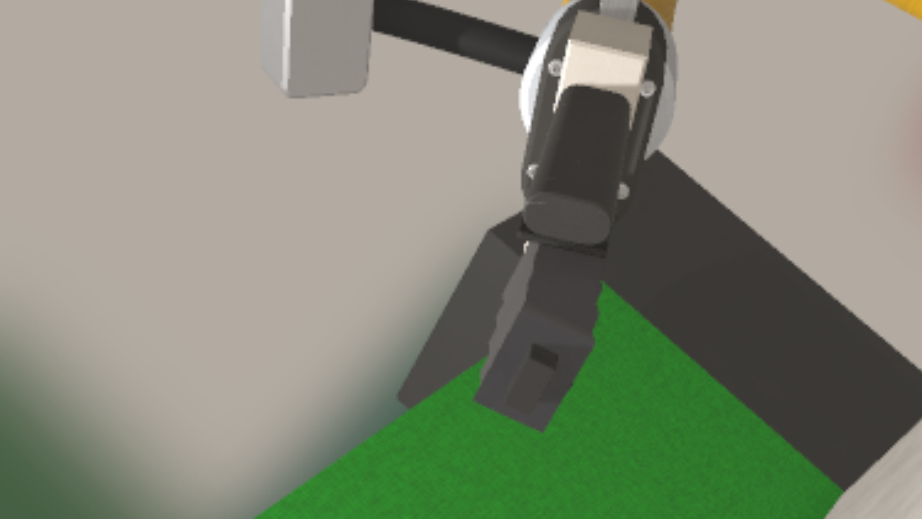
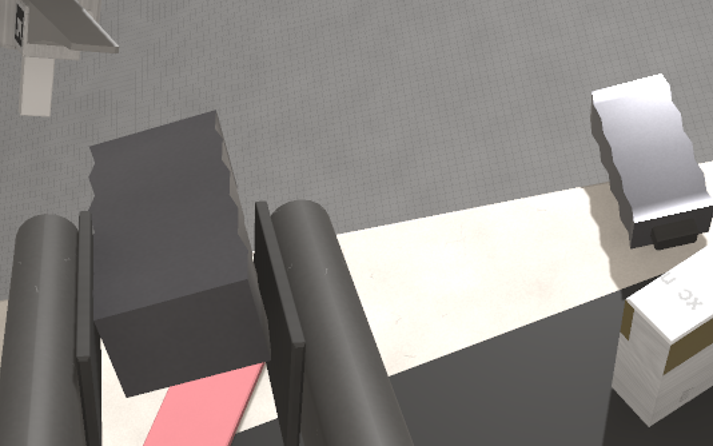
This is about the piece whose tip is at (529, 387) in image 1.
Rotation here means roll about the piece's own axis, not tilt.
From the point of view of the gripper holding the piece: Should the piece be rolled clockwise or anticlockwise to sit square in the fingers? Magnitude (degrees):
Clockwise, 14°

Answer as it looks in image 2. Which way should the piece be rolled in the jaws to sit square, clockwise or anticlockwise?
Clockwise

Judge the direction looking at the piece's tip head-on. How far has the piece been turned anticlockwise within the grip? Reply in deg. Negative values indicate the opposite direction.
-14
